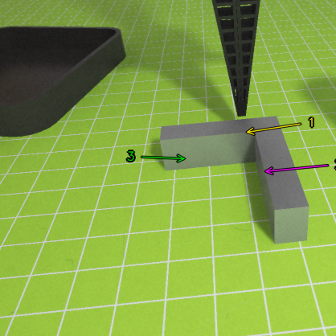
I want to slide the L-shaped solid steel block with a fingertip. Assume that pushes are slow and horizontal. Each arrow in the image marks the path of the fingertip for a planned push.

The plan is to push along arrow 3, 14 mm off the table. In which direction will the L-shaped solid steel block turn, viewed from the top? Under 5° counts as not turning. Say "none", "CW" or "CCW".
none
